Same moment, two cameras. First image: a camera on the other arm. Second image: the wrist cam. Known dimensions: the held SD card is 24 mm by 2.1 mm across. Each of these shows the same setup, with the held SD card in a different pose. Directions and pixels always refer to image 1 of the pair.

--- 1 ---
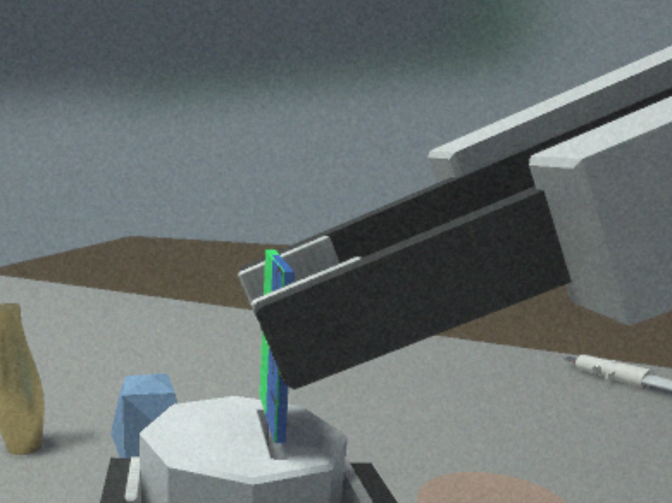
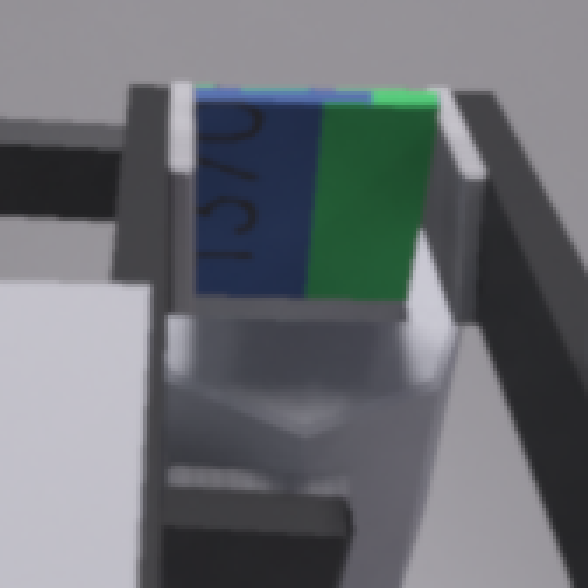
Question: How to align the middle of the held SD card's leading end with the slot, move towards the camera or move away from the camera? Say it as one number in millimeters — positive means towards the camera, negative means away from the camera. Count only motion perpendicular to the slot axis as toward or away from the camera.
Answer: 0.0
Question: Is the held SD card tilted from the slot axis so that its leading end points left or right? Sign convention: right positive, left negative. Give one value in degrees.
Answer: 0.0
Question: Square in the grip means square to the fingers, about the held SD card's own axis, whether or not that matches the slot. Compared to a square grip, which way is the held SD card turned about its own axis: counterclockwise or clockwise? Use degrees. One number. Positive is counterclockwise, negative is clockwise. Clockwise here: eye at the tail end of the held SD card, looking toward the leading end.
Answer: 0.0
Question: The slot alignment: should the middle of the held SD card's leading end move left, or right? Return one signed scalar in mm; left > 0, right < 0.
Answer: 0.0
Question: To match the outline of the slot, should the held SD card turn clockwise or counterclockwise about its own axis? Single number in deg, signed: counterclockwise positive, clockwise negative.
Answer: 0.0
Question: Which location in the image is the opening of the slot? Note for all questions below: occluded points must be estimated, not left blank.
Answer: (270, 431)

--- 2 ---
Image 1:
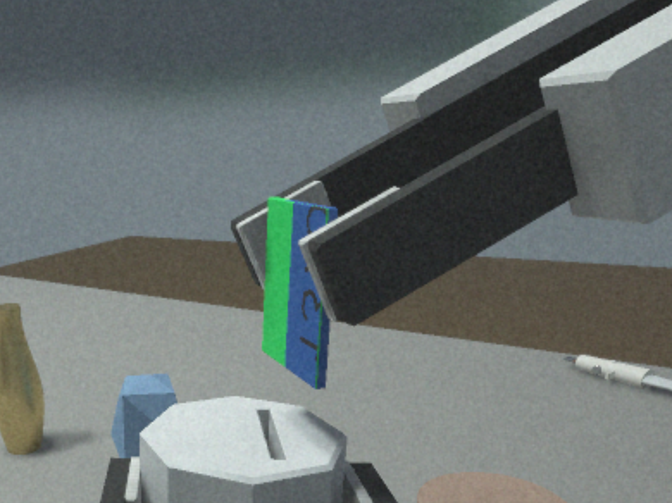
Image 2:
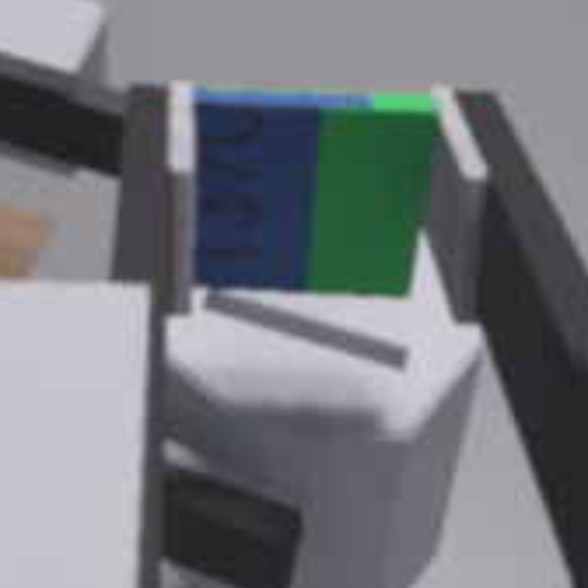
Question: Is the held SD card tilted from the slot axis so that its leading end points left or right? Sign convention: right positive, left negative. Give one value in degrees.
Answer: 0.0
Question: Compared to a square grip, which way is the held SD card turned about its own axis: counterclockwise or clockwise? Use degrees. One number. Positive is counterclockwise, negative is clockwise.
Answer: -1.8
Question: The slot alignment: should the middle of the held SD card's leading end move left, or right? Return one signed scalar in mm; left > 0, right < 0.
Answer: 3.3
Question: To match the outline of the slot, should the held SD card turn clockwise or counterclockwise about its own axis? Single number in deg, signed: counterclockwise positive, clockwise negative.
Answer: -16.3
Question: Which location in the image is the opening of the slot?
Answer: (270, 431)

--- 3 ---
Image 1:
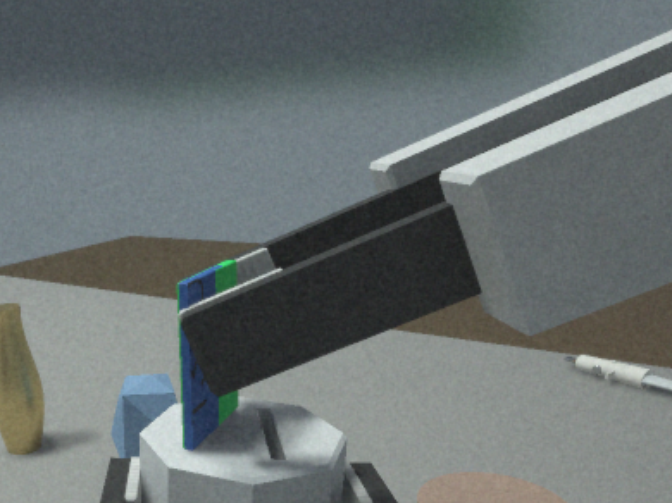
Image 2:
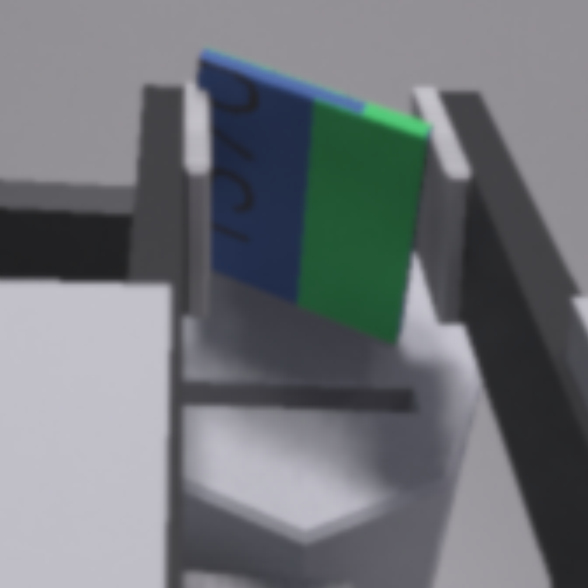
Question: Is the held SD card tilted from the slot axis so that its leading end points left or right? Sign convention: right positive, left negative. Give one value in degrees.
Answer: 2.6
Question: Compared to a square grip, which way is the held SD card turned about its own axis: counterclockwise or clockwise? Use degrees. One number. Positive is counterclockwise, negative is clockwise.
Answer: -25.3
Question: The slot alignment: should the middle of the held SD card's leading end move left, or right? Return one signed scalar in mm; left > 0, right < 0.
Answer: -11.5
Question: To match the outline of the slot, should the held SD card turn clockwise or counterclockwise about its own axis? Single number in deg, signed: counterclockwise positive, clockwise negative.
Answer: 25.3
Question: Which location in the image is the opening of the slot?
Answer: (270, 431)

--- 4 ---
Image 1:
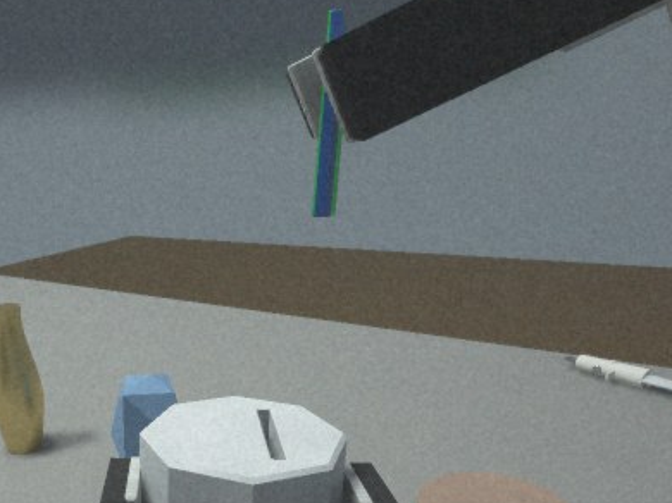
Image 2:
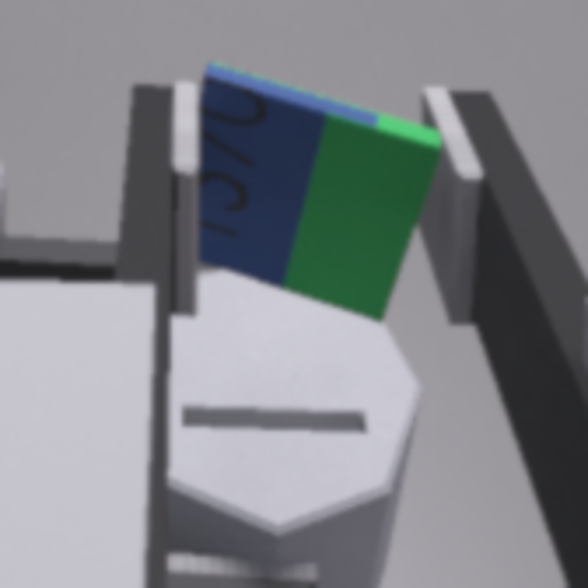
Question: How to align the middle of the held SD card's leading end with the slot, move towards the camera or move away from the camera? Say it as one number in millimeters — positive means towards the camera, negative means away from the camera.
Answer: -0.4
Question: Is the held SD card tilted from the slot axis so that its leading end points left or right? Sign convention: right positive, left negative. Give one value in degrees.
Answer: -1.5
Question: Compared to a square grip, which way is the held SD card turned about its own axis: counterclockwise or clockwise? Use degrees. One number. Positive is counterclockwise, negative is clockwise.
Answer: -16.5
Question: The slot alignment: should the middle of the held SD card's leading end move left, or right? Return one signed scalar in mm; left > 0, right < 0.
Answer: 7.7
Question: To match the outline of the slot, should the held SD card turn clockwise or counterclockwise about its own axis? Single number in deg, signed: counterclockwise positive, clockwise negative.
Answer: 16.4
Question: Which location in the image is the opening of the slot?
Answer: (270, 431)

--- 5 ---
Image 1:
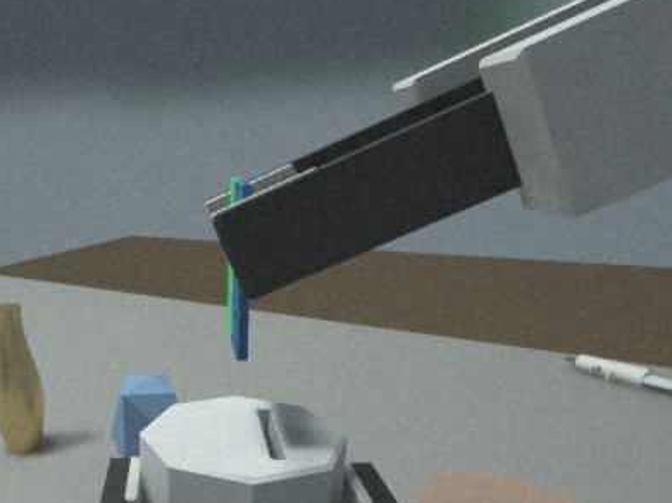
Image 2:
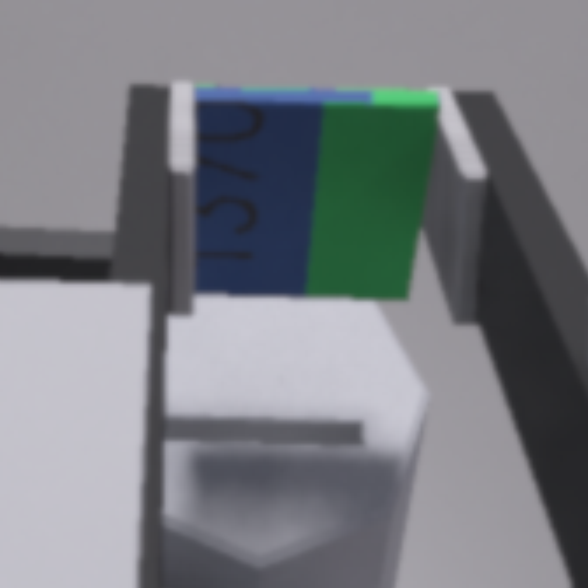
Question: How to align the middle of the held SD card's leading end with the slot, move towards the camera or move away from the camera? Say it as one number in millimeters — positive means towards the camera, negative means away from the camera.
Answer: 3.8
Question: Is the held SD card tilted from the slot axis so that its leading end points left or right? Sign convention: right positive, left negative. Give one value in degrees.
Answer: 0.5
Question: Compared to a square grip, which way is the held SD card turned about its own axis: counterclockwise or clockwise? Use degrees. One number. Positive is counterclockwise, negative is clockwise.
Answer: 0.0
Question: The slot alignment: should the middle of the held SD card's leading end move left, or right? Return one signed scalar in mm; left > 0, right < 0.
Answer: -7.4
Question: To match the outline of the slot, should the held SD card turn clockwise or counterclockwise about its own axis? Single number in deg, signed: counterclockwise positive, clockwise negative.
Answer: 0.0
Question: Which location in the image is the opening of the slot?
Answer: (270, 431)

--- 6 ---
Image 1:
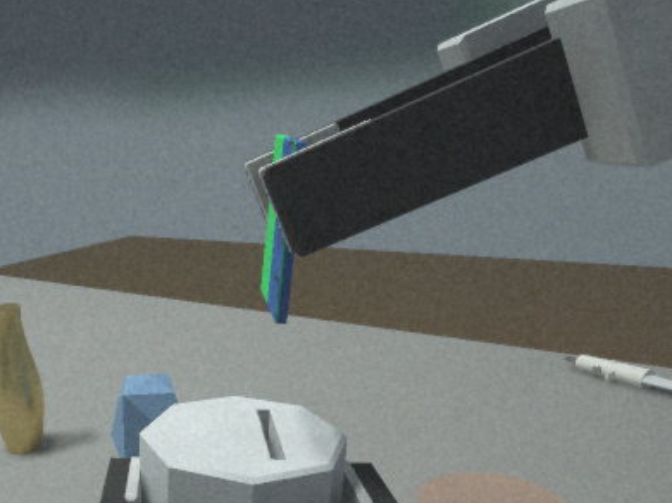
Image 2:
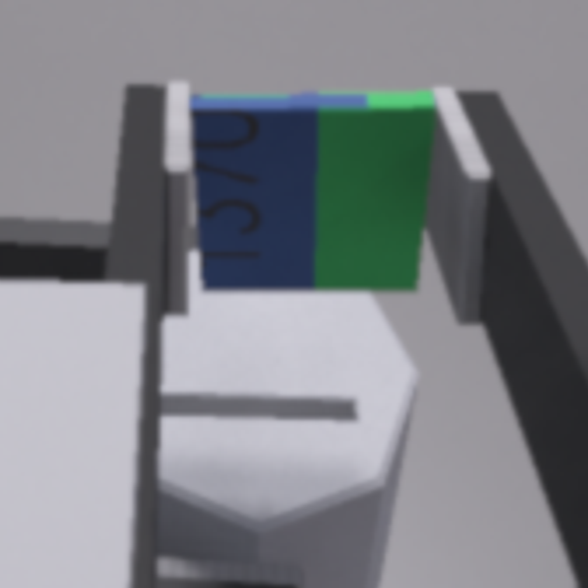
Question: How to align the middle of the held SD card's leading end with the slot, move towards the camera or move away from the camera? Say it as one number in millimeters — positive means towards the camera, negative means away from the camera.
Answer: 5.0
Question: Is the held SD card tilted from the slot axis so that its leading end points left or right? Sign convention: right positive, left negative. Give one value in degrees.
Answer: -3.1
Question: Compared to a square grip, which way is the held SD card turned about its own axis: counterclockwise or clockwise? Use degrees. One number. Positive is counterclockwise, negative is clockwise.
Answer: 0.1
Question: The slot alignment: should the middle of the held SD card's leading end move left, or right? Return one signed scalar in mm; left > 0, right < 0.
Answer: -0.7
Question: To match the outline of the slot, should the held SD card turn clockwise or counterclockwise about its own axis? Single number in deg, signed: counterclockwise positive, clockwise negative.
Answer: 0.3
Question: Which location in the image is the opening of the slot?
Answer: (270, 431)
